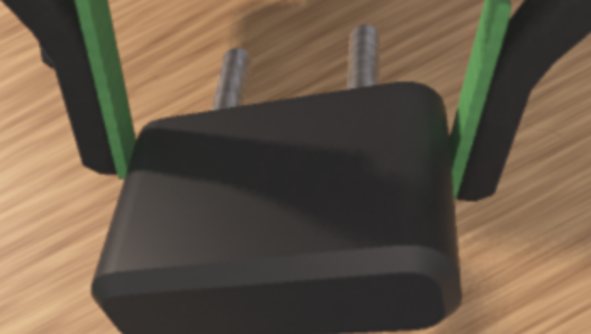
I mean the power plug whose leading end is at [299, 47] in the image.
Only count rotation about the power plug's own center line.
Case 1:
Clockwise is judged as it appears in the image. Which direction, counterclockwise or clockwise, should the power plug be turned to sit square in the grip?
clockwise
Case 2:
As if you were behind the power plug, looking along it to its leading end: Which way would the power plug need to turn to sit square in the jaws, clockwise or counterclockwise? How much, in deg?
16 degrees clockwise
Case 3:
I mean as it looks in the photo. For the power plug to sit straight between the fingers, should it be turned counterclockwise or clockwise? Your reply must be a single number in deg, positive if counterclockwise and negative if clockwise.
-16
